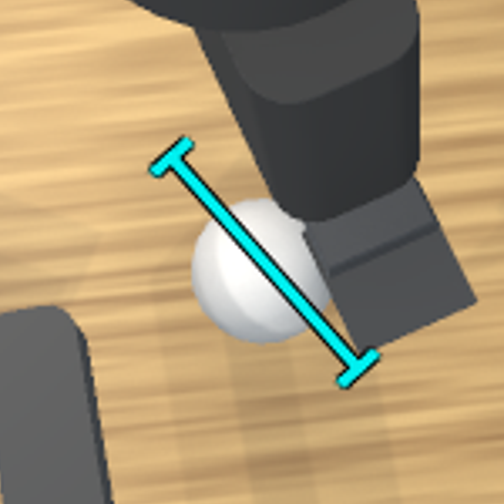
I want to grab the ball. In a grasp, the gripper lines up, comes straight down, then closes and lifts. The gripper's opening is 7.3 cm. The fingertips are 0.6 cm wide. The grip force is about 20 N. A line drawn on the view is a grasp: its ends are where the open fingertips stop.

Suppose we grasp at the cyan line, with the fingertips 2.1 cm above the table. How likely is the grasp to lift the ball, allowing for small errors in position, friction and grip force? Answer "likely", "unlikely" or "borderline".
likely
